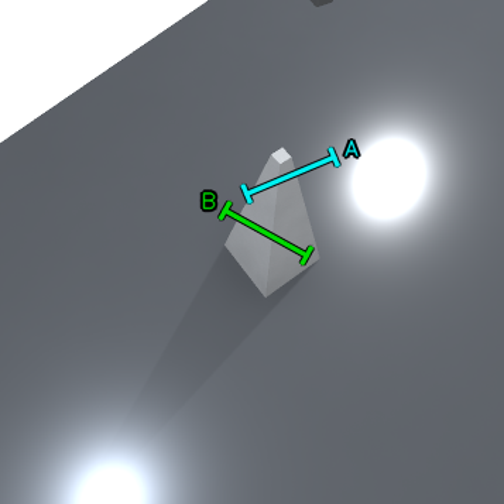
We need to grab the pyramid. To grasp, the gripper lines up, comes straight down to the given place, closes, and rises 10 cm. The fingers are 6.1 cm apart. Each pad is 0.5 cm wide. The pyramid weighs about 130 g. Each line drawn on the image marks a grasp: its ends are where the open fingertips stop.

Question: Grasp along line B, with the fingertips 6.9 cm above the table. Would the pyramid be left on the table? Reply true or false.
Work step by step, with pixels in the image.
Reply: Open fingertips: (225, 210) and (306, 255)
Way in: clear.
The fingers overlap it by 0.9 cm from their tips.
They meet a corner or a slope.
That's too steep for friction to hold.
Answer: true
